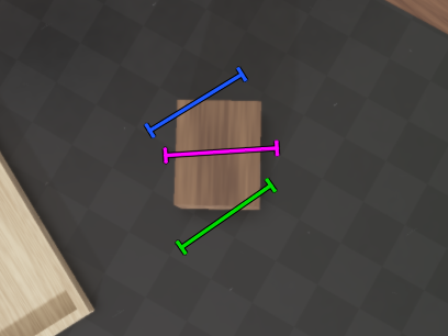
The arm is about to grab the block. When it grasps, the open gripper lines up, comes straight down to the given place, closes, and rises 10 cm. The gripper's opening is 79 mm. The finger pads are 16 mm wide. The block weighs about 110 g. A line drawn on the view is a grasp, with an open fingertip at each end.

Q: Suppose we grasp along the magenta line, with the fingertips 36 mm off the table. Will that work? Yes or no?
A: Yes
